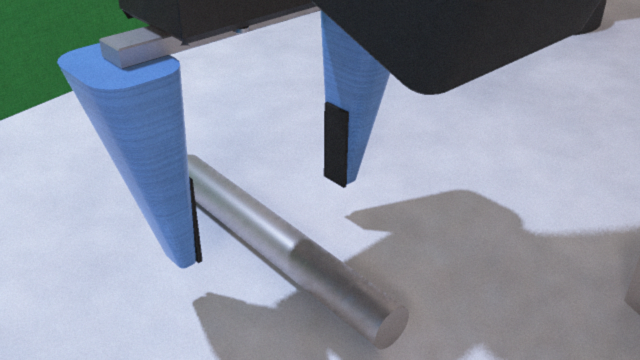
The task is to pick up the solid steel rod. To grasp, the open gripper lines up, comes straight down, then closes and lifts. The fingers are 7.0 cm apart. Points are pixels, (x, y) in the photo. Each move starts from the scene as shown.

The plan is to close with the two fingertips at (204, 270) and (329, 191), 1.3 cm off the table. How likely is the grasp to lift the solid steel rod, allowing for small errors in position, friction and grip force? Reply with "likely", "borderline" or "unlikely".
unlikely

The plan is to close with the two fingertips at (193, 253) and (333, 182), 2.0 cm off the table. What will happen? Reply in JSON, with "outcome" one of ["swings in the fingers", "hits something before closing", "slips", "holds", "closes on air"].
{"outcome": "closes on air"}
